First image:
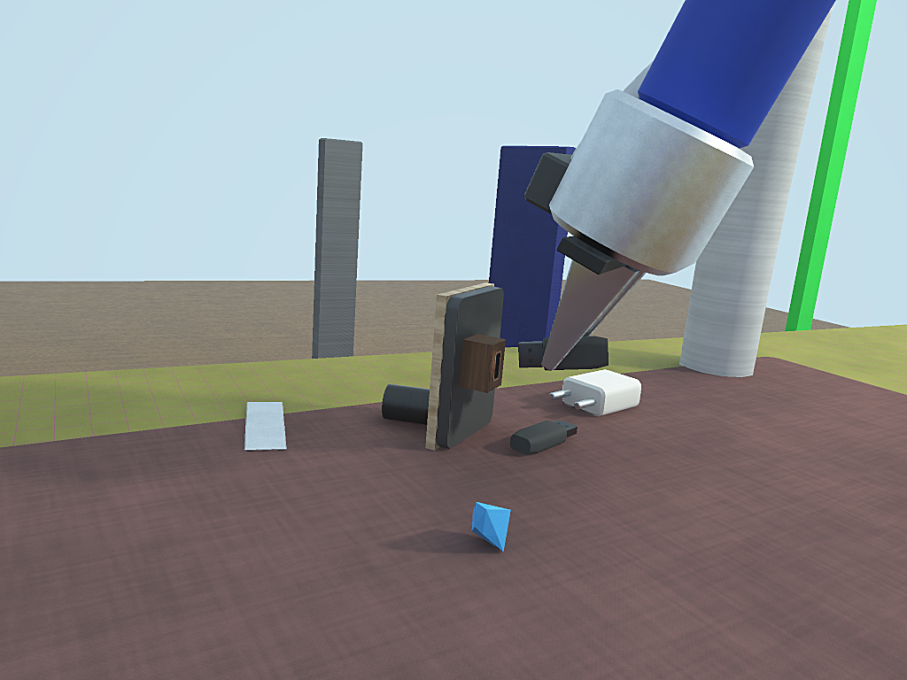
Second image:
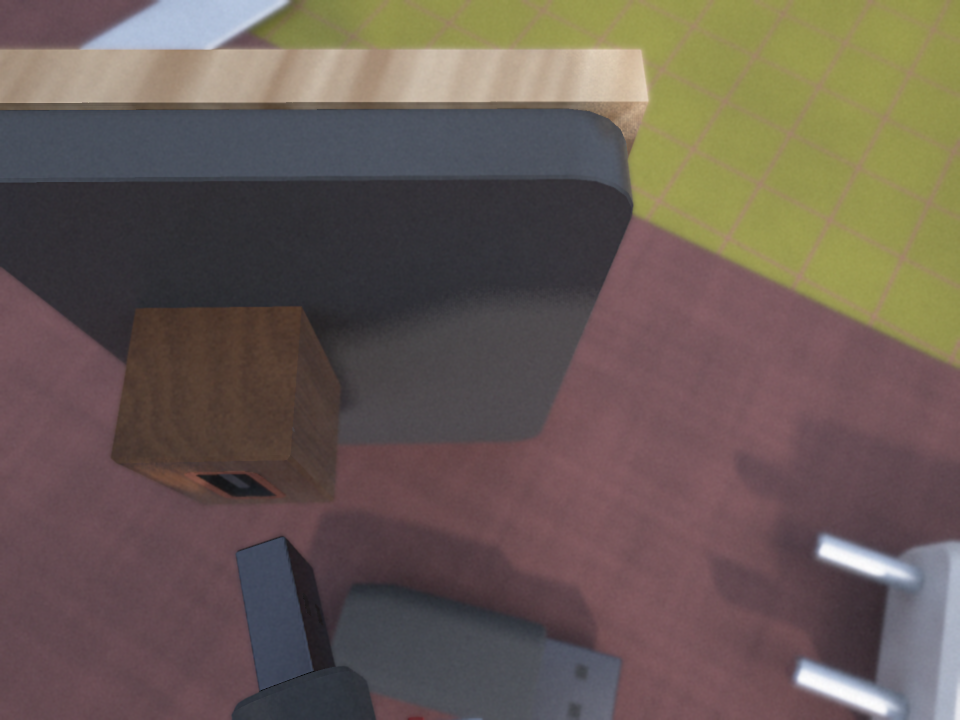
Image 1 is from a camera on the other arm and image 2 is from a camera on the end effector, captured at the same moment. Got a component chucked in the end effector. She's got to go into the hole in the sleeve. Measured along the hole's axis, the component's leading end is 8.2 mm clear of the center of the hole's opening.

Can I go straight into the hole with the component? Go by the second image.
Not yet. Swing the component's rear end 15° left and 14° away from the camera, pivoting on its tip. Shift the component 4 mm left and 7 mm away from the camera. Then slide it straight in.

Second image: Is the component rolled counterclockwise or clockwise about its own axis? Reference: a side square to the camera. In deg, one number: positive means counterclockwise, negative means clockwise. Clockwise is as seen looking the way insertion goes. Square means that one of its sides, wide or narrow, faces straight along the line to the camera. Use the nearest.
11
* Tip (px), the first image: (518, 354)
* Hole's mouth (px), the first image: (497, 365)
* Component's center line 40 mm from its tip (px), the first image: (602, 352)
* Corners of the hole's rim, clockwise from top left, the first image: (496, 354), (500, 352), (498, 377), (493, 379)
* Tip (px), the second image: (276, 558)
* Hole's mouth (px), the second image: (239, 486)
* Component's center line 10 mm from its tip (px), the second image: (298, 666)
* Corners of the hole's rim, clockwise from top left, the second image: (193, 474), (246, 473), (278, 496), (233, 497)
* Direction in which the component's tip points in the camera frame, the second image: [-0.33, -0.82, 0.47]
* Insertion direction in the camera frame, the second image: [-0.02, -0.93, 0.36]
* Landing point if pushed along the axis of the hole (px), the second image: (283, 473)
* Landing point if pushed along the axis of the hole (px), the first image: (503, 351)
